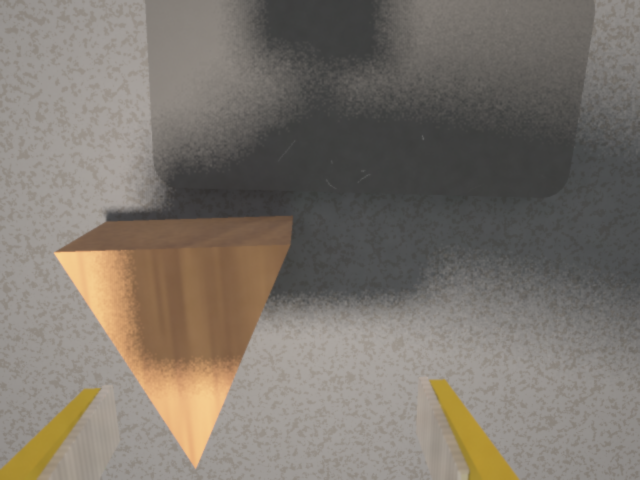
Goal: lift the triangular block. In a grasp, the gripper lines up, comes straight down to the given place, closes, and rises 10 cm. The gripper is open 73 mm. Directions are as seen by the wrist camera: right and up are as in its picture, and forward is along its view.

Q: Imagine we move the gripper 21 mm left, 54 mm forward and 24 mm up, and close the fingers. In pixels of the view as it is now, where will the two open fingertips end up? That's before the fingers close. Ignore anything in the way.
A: (118, 291) and (327, 287)

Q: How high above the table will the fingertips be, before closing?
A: 21 mm

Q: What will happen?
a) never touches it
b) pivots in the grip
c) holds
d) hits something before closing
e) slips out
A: d
